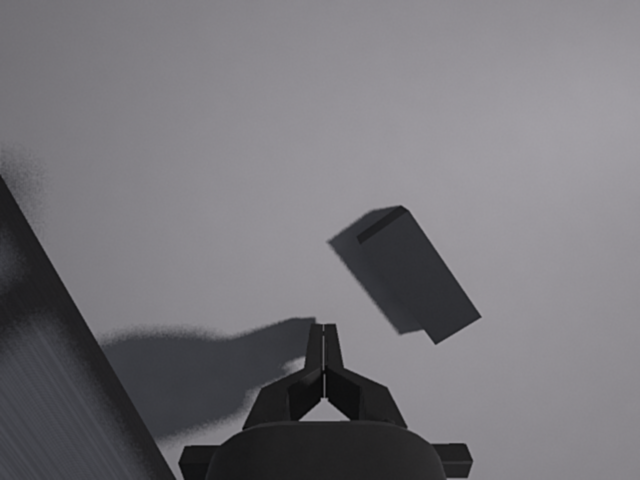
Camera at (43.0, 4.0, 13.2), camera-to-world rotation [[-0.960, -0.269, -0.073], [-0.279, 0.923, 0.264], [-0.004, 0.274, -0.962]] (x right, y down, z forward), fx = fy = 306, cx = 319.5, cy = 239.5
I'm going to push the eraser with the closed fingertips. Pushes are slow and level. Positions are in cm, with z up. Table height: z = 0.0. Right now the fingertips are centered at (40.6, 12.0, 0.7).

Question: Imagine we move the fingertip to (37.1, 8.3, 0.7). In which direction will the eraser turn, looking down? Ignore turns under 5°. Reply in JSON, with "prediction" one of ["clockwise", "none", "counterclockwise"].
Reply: {"prediction": "counterclockwise"}

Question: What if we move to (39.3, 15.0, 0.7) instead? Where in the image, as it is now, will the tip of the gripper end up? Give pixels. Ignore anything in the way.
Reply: (330, 397)

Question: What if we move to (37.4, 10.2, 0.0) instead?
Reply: (397, 315)
